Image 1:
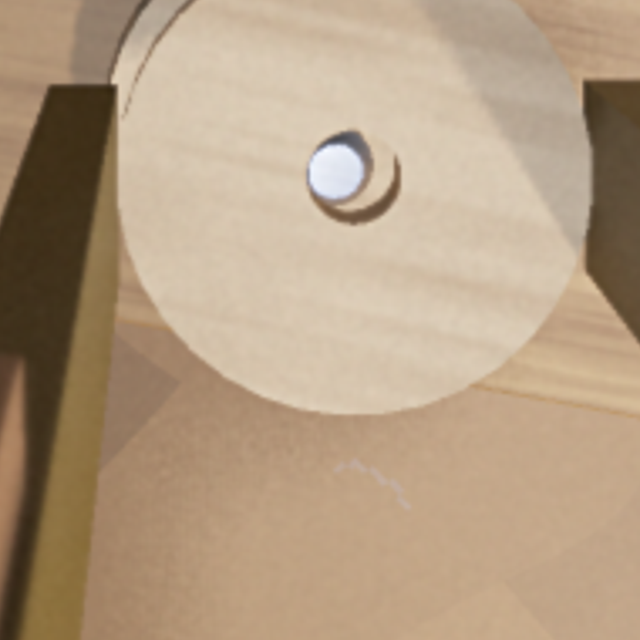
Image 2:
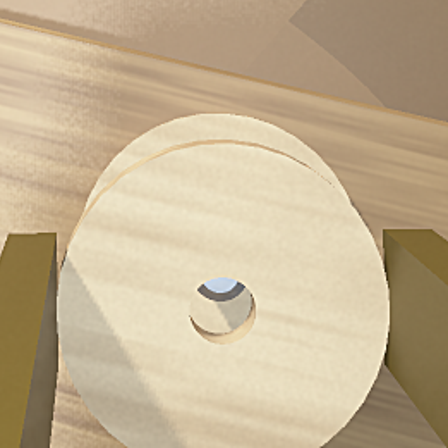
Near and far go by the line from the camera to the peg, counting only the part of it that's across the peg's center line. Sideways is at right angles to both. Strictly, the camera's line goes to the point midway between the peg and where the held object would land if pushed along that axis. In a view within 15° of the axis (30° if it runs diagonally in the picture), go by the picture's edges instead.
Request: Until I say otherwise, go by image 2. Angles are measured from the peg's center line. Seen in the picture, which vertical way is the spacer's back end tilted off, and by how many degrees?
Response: Down, 5.1°
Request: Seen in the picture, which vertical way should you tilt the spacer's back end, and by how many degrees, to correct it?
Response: Up, 5.1°
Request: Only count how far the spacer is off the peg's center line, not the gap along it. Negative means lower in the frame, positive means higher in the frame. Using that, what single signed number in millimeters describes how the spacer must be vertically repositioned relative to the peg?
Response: +2.6 mm
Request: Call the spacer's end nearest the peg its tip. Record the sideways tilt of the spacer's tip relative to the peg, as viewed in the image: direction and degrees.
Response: Left, 5.2°
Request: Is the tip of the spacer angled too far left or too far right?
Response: Too far left
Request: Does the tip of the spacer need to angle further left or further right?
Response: Further right
